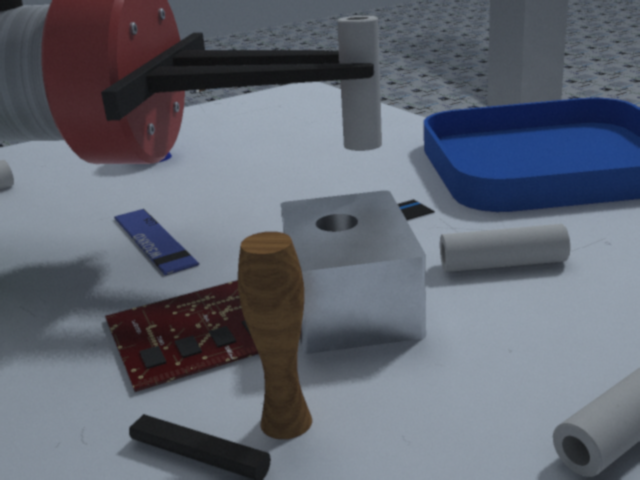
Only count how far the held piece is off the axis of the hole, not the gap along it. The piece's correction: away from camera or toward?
Toward the camera.
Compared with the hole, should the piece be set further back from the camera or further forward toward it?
Further forward
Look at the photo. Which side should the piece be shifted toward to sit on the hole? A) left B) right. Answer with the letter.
A
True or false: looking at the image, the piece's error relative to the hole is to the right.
True
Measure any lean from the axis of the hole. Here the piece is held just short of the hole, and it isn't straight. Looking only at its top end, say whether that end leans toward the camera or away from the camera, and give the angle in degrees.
Away from the camera, 3°
